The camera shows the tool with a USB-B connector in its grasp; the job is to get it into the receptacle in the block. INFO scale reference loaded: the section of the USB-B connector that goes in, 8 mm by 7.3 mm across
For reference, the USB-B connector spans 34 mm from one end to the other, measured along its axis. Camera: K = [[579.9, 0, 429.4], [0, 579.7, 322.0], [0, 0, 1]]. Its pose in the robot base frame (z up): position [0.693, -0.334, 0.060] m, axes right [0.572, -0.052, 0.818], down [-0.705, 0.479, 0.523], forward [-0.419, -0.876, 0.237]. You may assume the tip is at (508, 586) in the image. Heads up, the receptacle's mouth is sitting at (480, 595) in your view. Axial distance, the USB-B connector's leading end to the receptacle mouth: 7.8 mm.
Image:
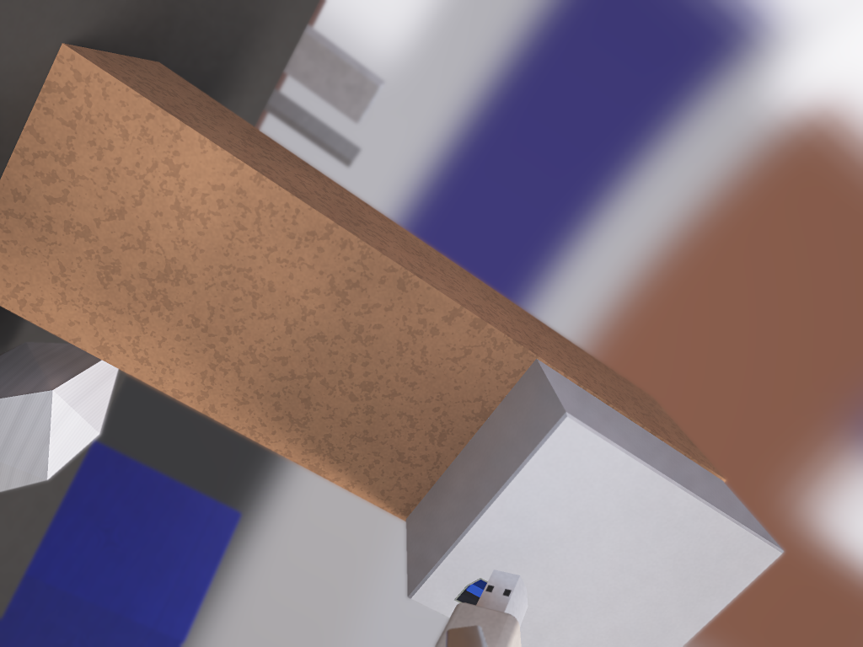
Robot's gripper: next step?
Swing the USB-B connector's back end 27° to the right and 8° away from the viewer, pivoting on its tip. Roll it 42° clockwise, as seen from its back end. Move the USB-B connector 6.2 mm to the left and 9.2 mm away from the viewer. Then slide it straight in.
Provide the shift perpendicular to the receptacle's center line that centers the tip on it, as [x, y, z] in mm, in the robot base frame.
[-10.6, 1.9, 2.3]
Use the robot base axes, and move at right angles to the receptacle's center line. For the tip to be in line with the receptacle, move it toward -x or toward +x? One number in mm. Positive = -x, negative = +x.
+10.6
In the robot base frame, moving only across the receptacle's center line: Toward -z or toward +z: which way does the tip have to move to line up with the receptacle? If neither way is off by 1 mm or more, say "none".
+z
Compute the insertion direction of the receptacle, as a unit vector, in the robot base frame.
[-0.18, -0.98, 0.00]
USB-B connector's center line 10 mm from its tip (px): (492, 621)
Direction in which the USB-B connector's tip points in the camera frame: [0.42, -0.28, 0.86]
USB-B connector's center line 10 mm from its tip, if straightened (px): (517, 627)
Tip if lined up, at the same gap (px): (485, 624)
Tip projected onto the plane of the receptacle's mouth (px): (502, 559)
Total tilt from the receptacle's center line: 28°
